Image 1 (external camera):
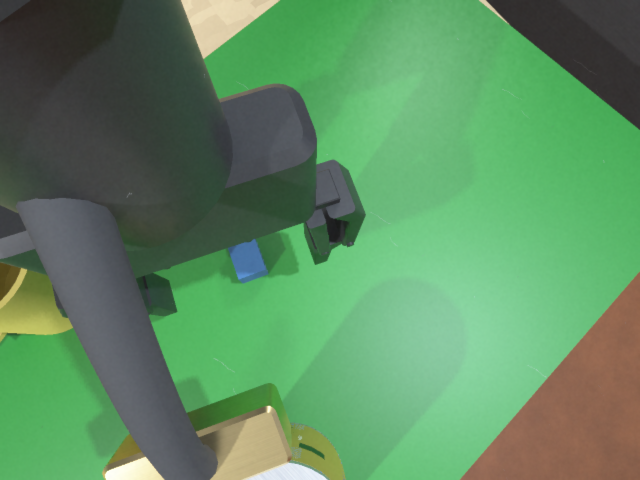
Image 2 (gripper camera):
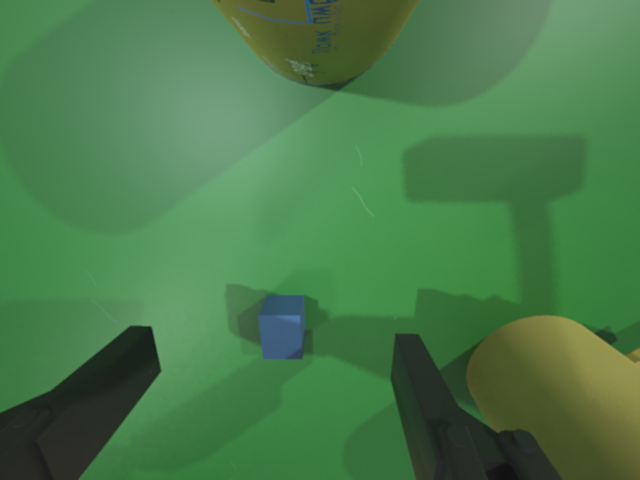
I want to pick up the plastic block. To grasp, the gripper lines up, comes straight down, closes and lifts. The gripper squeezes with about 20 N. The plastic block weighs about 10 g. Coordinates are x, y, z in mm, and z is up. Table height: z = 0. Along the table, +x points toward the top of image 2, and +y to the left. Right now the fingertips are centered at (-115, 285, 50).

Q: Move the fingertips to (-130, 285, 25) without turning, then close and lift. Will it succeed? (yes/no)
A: no
